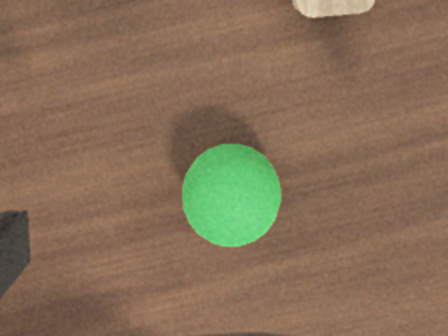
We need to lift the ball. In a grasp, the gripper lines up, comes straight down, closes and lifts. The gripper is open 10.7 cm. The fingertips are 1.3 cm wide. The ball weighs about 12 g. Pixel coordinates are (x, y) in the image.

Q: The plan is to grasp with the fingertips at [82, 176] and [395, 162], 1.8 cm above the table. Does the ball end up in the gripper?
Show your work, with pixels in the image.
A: Way in: clear.
The fingers overlap it by 1.6 cm from their tips.
Width at the pads: 3.3 cm
Once gripped, the pads press on it about 15° from head-on.
Weight: about 12 g
Center of mass: [231, 193], 0.9 cm horizontally from the middle of where it's gripped
The pads can hold that.
Answer: Yes
